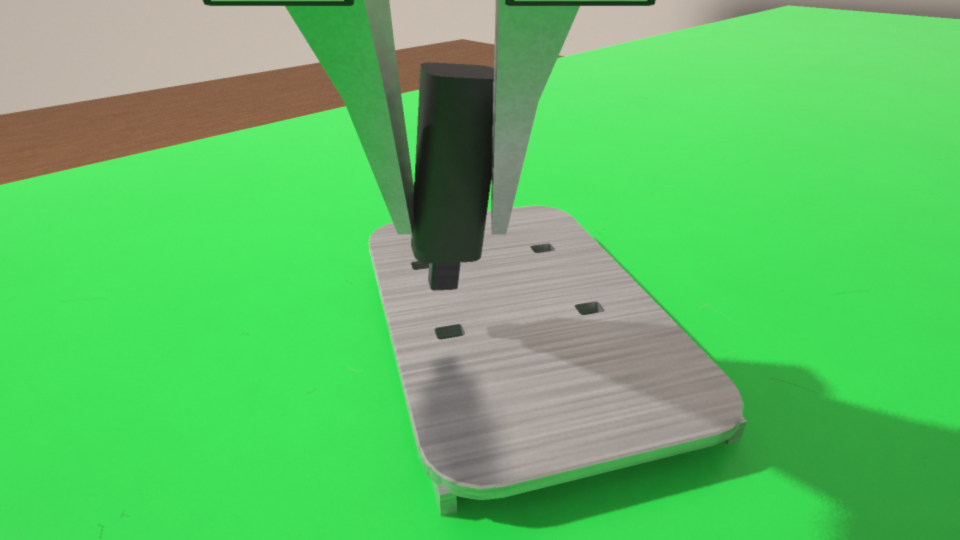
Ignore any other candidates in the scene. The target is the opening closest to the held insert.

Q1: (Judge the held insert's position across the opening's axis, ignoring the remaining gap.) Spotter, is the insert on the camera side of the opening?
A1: No

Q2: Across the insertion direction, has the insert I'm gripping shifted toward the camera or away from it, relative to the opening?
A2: It has shifted away from the camera.

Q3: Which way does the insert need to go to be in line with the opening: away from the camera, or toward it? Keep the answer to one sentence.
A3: It needs to go toward the camera.

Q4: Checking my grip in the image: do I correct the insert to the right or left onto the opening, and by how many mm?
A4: Right, 1.3 mm

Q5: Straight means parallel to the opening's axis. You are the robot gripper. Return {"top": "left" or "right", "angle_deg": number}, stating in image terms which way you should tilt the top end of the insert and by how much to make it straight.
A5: {"top": "left", "angle_deg": 6}

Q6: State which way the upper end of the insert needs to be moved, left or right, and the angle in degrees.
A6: Left, 6 degrees

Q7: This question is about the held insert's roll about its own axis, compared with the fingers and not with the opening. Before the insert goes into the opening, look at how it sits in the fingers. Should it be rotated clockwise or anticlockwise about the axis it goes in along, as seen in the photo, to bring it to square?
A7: It should be rotated clockwise.
